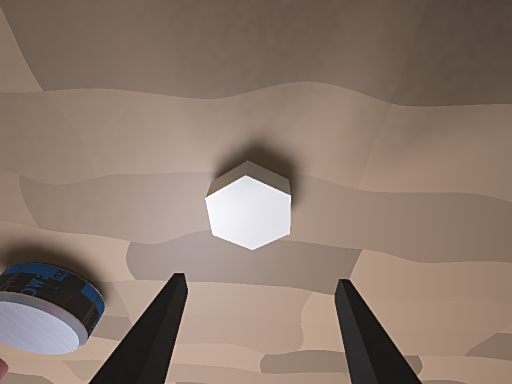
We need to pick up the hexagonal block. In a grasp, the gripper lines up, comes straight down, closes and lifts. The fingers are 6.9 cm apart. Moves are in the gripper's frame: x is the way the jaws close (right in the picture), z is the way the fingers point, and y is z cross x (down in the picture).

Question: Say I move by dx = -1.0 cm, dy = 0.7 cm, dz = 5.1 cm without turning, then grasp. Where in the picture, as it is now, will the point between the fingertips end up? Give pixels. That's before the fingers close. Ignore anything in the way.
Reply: (246, 223)

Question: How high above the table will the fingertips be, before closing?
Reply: 0.9 cm

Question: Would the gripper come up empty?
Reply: No

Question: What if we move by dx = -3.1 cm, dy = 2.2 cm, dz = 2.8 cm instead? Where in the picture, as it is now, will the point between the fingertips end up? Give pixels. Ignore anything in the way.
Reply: (210, 265)

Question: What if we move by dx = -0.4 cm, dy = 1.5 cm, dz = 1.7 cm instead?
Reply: (253, 275)

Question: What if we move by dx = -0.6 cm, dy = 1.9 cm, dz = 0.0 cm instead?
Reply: (248, 308)

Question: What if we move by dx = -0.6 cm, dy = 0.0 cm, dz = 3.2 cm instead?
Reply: (251, 235)

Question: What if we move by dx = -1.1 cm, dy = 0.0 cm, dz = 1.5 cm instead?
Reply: (239, 258)

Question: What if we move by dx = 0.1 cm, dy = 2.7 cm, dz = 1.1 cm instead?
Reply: (262, 298)
